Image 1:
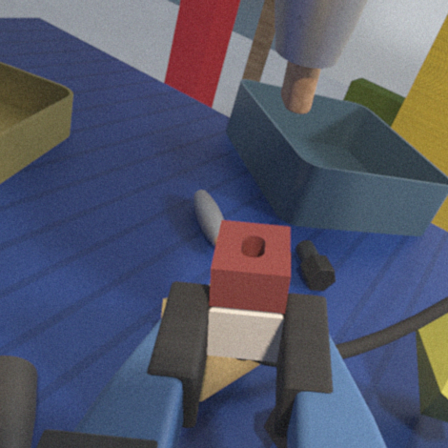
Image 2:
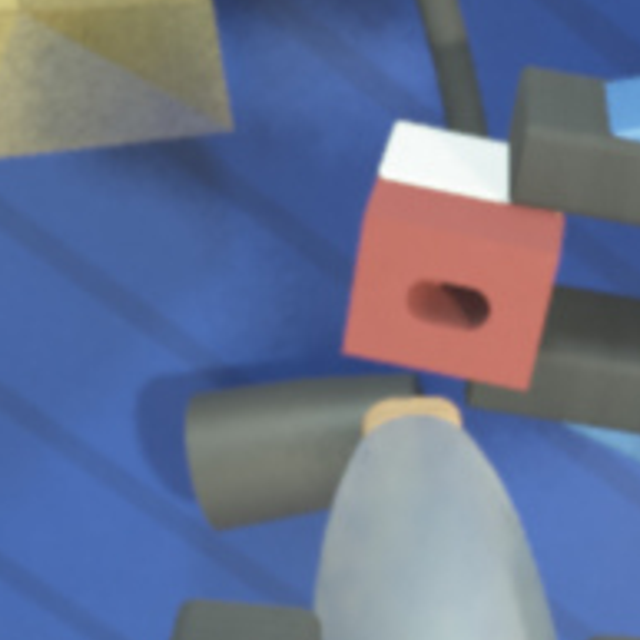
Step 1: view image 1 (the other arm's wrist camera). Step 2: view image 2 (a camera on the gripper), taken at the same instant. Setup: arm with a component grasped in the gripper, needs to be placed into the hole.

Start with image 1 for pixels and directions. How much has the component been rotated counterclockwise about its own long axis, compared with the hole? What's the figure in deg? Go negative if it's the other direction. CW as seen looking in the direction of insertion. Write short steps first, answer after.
Across its tip, its midline runs from [282, 101] to [307, 103]
Matched to the hole, that would run from [282, 100] to [307, 105]
So it's rolled about 13° counterclockwise
Answer: 13
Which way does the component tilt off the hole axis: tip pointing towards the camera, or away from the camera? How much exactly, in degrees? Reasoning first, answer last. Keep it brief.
If it were straight, the component would be seen about 74° from end-on
It's seen about 65° from end-on
Its rear end leans 74 - 65 = 9° towards the camera, so its tip points away from the camera
Answer: 9° away
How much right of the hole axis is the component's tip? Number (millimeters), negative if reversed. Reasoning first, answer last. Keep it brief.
Tip at [294, 102], hole at [253, 246]
Gap along the axis ≈ 28.7 mm
Pushed straight in, it lands at [275, 246]
Its miss has a component of 22.2 px right
Scale that way ≈ 4.96 px/mm
Offset = 22.2 / 4.96 = 4.5 mm
Answer: 4.5
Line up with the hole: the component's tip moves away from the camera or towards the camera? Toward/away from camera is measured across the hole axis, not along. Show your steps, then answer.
Image 1: tip at [294, 102], hole at [253, 246]
Image 2: tip at [411, 421], hole at [448, 305]
Let g be the gap along the axis, d the offset away from image 1's camera, and s the offset to the right in image 1
s ≈ 4.5 mm
In image 1 it looks 24.6 mm out along the axis: 0.84 g + 0.54 d - 0.01 s = 24.6
In image 2 it looks -0.7 mm across the axis (right is positive): -1.0 d - 0.01 s = -0.7
Solving: g = 28.9 mm, d = 0.7 mm
Answer: towards
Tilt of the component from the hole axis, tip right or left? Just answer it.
left
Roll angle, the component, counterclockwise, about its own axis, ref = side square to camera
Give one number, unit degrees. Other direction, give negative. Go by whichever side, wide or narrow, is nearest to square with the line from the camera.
18
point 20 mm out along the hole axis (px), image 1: [263, 151]
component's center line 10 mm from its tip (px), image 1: [309, 41]
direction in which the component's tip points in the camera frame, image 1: [-0.15, 0.69, 0.71]
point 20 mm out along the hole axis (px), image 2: [422, 413]
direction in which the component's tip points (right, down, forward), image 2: [-0.05, -0.53, 0.85]
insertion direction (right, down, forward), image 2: [0.12, -0.58, 0.81]
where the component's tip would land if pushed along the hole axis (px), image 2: [450, 262]
